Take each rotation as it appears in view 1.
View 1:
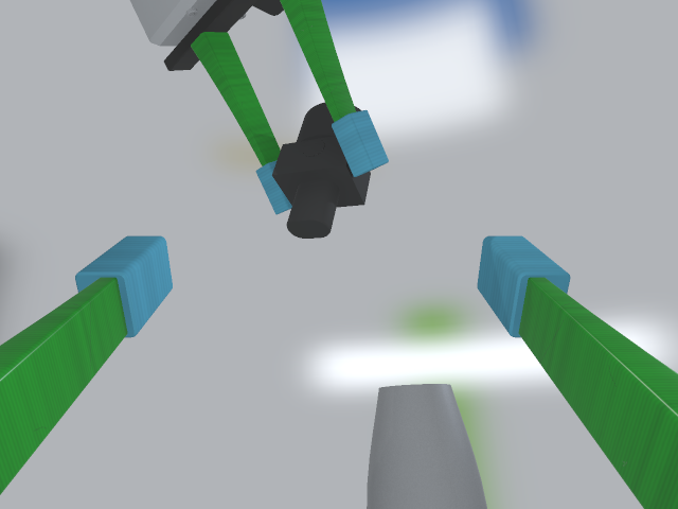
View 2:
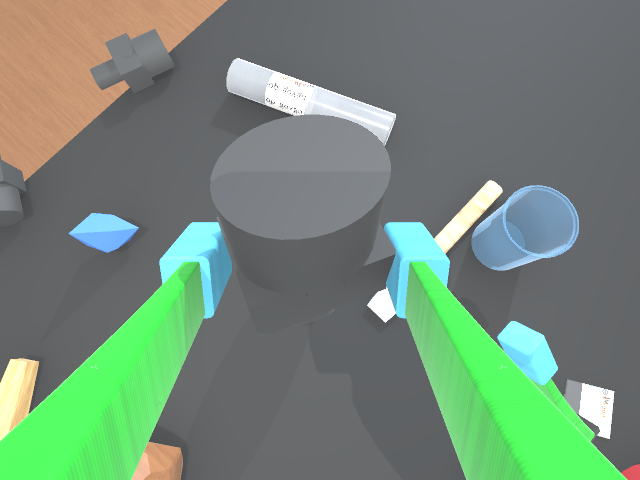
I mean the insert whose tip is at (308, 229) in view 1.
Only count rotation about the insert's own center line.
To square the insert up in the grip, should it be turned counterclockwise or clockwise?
Counterclockwise

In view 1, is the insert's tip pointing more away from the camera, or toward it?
Toward
